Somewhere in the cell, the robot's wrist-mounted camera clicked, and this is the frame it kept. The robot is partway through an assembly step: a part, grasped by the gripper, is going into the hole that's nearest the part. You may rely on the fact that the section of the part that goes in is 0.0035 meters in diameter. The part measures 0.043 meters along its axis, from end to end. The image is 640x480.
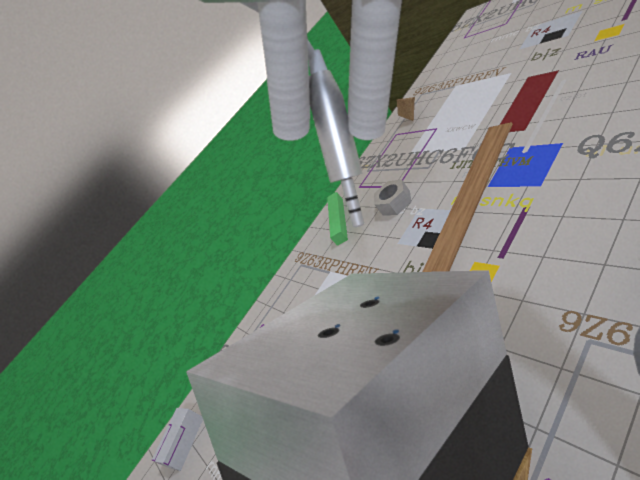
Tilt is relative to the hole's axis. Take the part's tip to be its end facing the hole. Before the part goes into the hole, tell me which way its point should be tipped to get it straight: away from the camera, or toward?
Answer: Away
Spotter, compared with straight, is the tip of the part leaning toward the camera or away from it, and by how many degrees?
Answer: Toward the camera, 3°
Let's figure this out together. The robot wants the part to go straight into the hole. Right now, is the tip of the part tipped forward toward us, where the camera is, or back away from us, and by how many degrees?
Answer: Forward toward us, 3 degrees.
